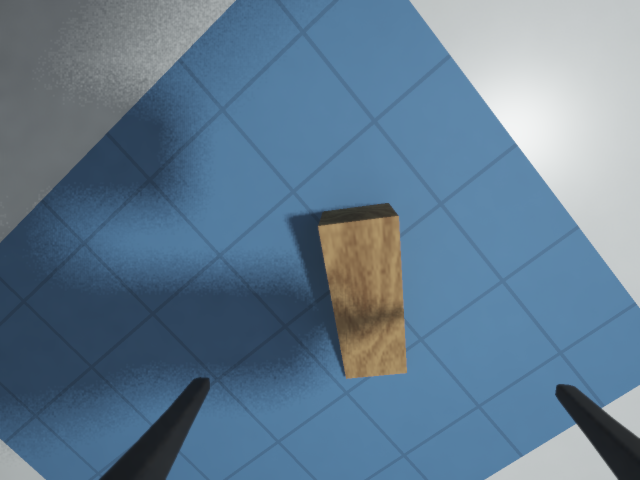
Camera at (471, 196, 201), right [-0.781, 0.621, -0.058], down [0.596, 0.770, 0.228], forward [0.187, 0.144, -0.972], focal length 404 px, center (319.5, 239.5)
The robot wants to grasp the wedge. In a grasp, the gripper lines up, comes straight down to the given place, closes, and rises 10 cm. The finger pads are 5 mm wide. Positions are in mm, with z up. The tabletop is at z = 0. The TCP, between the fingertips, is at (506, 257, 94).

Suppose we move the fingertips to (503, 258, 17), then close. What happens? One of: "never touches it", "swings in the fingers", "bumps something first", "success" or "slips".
success
